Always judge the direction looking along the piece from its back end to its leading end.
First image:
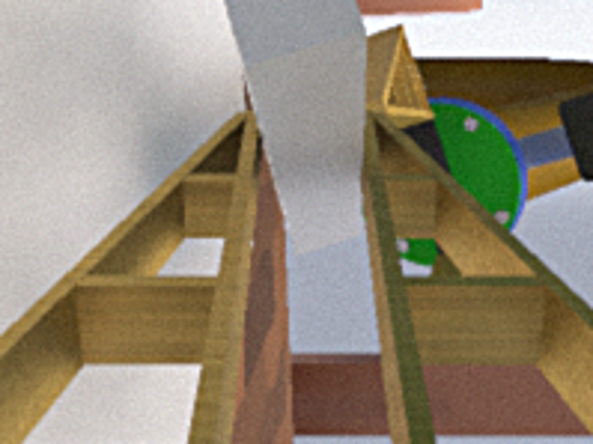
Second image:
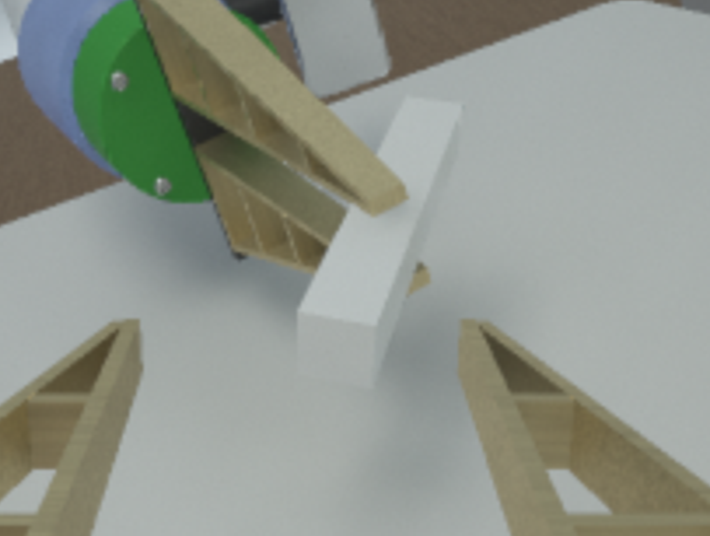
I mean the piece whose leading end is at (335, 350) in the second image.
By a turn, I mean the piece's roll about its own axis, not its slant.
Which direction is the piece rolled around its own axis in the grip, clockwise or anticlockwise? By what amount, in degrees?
anticlockwise, 17.2 deg
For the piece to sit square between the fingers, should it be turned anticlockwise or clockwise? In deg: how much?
clockwise, 17.2 deg
